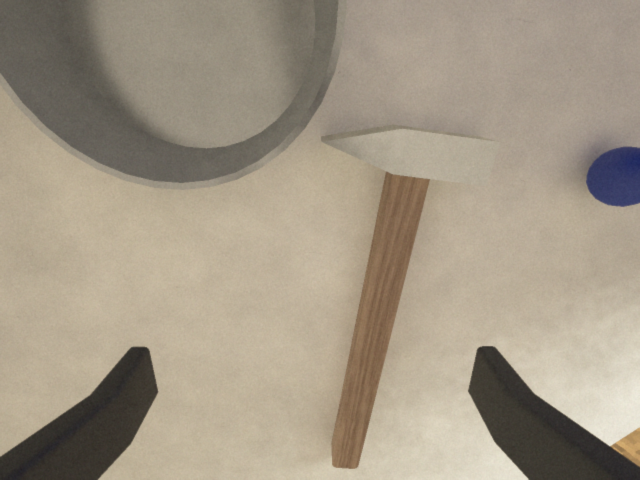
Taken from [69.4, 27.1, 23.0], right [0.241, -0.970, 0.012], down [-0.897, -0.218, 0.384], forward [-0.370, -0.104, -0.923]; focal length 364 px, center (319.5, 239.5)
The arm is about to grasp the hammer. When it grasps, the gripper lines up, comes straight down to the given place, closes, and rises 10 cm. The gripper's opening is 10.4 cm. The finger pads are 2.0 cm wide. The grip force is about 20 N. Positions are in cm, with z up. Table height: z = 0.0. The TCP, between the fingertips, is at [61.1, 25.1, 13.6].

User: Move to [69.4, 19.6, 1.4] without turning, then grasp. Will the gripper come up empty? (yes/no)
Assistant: yes

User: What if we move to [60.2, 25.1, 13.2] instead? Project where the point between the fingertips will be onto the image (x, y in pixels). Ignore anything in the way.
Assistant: [307, 384]

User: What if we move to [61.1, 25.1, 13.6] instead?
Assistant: [314, 370]
